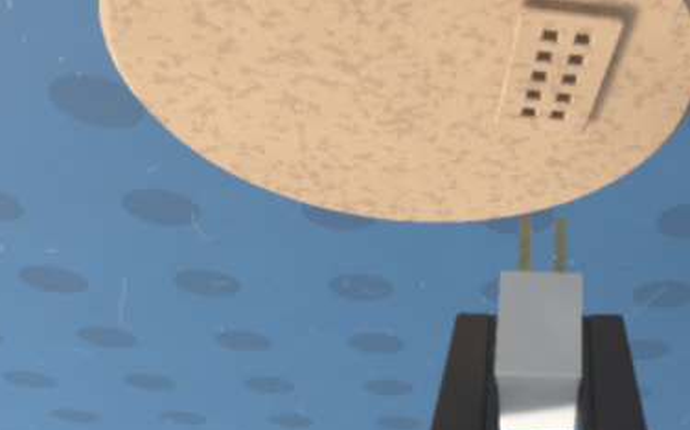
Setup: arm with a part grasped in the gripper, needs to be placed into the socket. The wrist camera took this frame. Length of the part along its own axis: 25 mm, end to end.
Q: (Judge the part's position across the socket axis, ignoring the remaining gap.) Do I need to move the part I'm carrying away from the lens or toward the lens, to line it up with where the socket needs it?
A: I need to move it toward the lens.
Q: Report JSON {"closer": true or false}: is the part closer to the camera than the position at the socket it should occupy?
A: {"closer": false}
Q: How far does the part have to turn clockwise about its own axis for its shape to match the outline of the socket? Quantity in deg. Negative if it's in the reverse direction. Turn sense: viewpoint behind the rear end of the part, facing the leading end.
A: 10
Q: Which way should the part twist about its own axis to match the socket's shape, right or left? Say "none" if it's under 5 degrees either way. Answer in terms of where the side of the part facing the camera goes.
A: right
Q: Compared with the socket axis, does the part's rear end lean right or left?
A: left
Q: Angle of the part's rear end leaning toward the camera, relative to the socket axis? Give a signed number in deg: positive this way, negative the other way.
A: 0
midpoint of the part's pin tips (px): [542, 251]
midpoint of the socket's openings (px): [555, 78]
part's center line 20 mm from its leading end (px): [538, 374]
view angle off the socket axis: 52 degrees
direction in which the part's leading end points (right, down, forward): [0.04, -0.86, 0.51]
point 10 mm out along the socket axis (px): [555, 129]
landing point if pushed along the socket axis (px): [542, 104]
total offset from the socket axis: 7.3 mm
